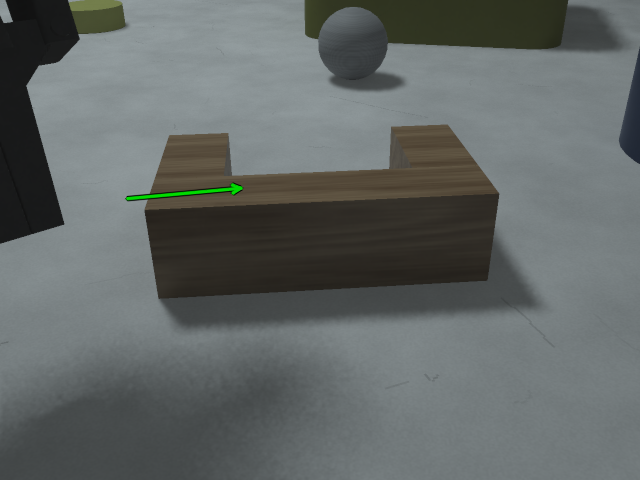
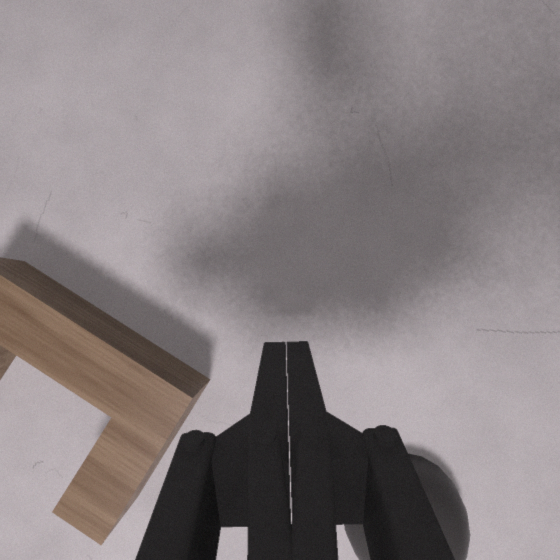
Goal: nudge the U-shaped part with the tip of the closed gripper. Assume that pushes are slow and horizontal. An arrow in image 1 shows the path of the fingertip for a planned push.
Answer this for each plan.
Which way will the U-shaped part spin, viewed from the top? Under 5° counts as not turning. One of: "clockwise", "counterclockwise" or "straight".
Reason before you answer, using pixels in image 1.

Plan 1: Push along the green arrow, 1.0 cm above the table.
Center of mass: (319, 211)
Path: (127, 198) to (240, 188)
Looking along the push, its line passes 3.6 cm left of the center of mass.
Pushing on the left turns it clockwise.
Answer: clockwise
